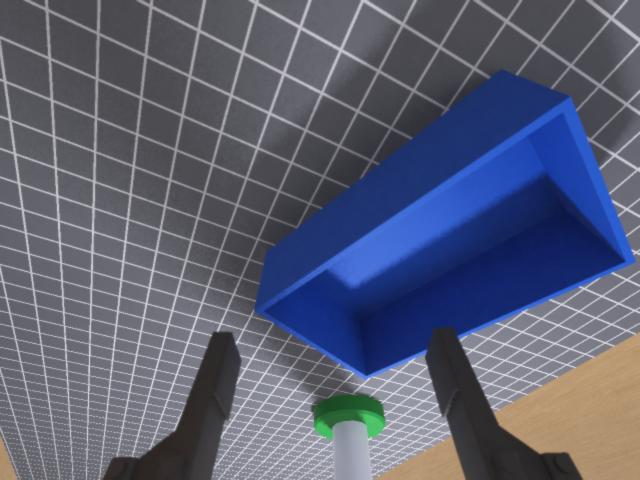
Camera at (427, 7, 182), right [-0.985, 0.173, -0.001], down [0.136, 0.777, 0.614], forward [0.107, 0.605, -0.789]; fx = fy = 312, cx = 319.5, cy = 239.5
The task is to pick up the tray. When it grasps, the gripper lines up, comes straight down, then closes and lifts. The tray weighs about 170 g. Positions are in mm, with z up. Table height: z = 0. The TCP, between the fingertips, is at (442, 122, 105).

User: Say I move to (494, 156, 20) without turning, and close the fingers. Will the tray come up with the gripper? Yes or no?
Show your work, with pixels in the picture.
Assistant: Open fingertips: (209, 275) and (320, 272)
Their height above the table: 20 mm
Way in: clear.
The fingers overlap it by 37 mm from their tips.
Width at the pads: 16 mm
Once gripped, the pads press on it about 20° from head-on.
Weight: about 170 g
Center of mass: (416, 248), 101 mm horizontally from the middle of where it's gripped
The pads can hold that.
Answer: Yes
